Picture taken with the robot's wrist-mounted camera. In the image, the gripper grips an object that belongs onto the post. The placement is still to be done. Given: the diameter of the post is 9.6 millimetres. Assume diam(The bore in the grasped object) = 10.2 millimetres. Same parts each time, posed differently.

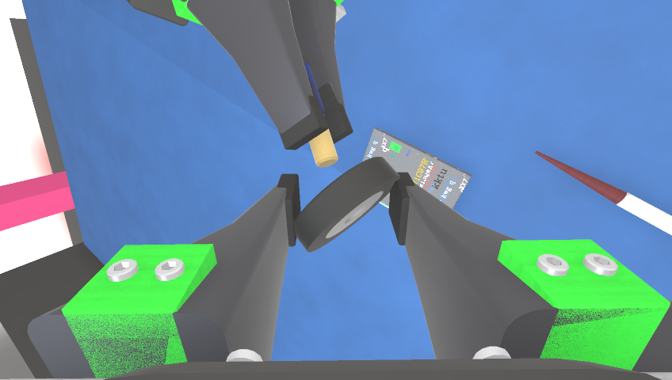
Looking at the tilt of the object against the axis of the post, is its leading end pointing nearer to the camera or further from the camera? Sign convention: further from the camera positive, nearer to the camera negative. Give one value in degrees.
1
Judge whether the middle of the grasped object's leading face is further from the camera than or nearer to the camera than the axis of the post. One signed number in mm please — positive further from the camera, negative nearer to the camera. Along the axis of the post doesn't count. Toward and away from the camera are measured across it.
-1.9
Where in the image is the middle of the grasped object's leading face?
(338, 195)

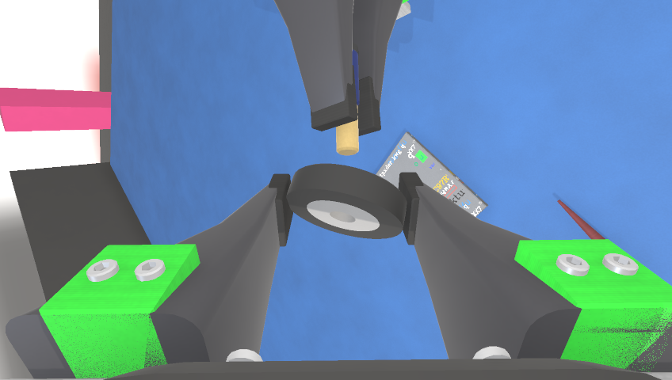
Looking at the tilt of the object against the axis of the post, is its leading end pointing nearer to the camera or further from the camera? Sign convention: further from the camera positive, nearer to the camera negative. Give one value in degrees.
13
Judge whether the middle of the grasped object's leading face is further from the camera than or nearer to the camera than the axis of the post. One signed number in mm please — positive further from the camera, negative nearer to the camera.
-4.7
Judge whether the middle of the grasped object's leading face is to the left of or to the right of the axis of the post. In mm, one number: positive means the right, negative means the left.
0.2
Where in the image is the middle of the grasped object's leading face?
(349, 193)

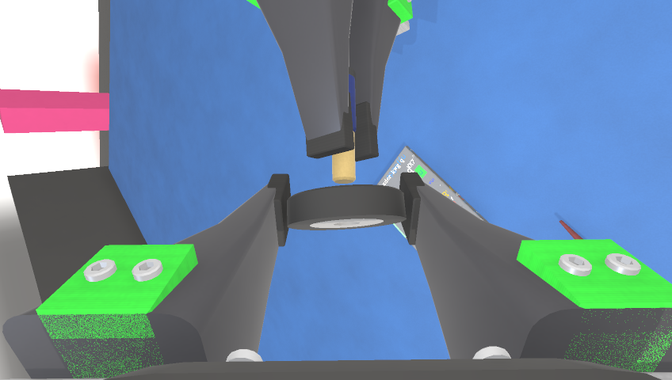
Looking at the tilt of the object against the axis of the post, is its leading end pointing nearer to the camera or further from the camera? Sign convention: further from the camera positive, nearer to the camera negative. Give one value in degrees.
1
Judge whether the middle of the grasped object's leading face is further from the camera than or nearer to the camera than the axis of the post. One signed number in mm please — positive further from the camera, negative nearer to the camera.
-2.9
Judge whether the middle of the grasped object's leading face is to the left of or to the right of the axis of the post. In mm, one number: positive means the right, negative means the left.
0.2
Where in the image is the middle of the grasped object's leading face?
(344, 197)

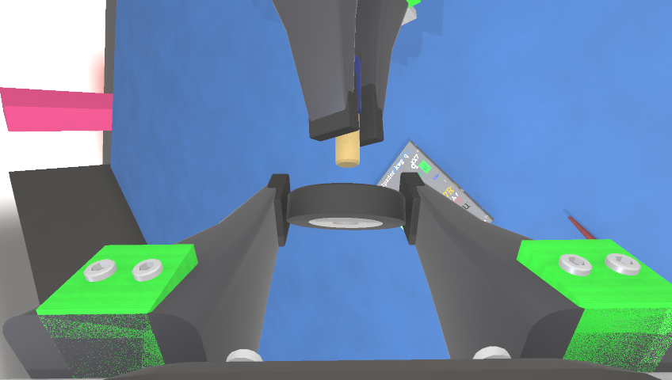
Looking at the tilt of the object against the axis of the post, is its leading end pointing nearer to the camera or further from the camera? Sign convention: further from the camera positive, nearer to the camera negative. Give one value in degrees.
1
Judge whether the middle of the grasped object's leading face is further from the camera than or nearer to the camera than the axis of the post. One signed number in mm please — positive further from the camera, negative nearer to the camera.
3.4
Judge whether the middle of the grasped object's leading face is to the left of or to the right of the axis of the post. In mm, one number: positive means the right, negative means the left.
-0.6
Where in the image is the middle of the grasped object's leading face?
(346, 197)

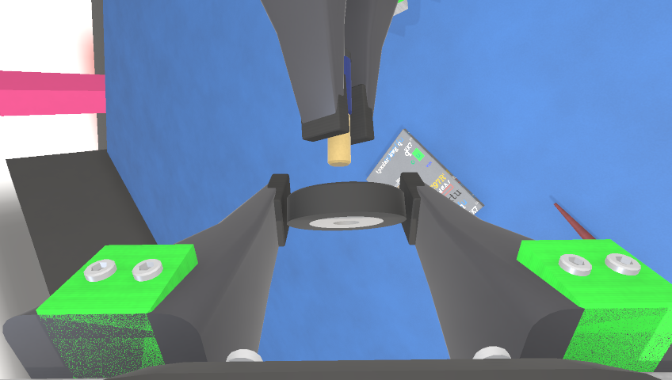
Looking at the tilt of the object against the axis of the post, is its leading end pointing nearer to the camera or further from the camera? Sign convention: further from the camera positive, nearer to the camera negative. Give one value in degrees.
6
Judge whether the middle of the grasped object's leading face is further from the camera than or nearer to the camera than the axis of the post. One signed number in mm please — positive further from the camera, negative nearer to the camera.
-3.1
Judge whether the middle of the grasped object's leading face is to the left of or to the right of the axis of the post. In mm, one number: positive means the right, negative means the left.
2.1
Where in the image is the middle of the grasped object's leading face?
(345, 196)

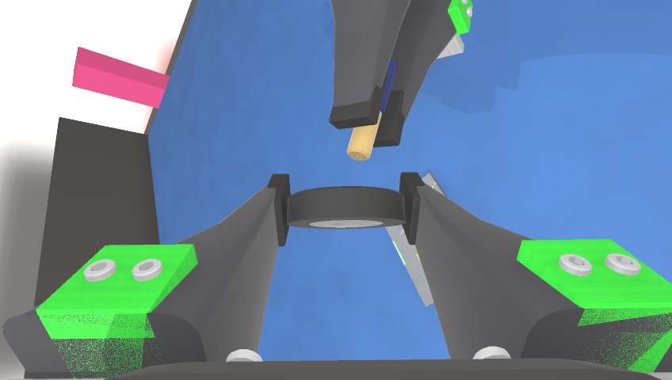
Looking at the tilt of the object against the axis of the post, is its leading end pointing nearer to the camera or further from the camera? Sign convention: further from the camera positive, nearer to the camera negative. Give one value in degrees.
-6
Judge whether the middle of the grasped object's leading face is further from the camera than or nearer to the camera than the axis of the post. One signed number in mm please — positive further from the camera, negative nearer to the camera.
4.1
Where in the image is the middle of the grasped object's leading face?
(345, 198)
